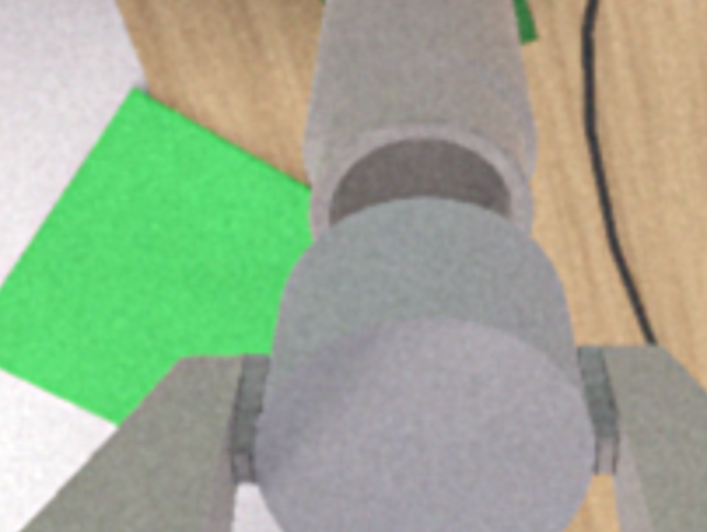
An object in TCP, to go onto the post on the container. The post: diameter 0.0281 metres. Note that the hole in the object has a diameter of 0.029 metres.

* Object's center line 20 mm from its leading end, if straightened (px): [426, 453]
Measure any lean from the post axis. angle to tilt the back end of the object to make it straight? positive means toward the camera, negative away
-3°
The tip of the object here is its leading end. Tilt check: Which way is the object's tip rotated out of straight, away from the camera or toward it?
The tip is rotated 3° away from the camera.
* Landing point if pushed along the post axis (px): [422, 218]
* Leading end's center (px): [424, 324]
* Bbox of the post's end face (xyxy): [313, 123, 529, 307]
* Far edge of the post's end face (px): [423, 307]
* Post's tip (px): [422, 219]
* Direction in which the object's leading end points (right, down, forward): [-0.05, -0.39, 0.92]
